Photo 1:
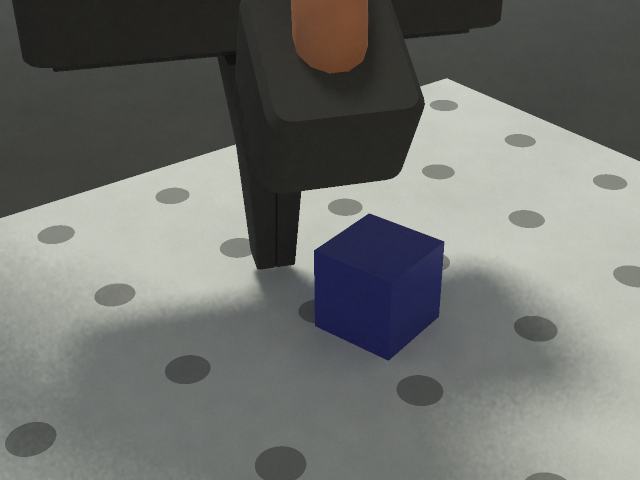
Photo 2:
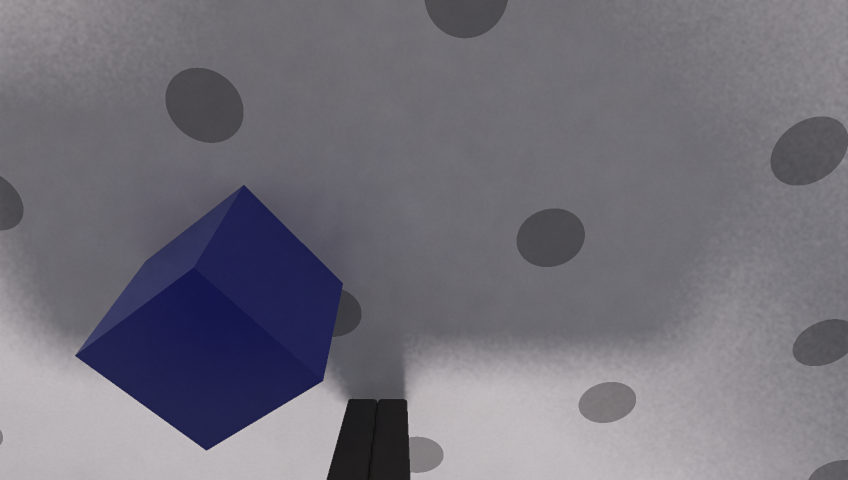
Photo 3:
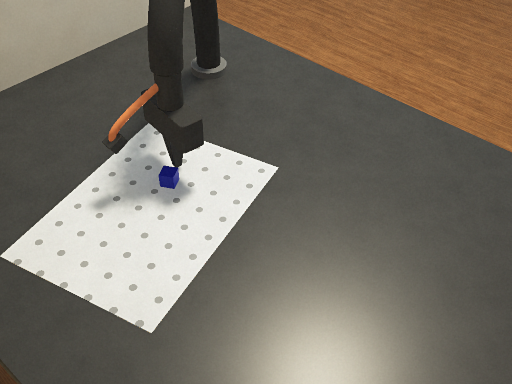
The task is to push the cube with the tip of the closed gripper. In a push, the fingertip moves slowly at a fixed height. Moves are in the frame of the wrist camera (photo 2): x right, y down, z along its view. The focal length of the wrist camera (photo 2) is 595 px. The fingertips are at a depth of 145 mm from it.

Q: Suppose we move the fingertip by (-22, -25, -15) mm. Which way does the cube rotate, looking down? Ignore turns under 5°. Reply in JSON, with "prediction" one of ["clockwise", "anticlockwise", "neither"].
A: {"prediction": "neither"}
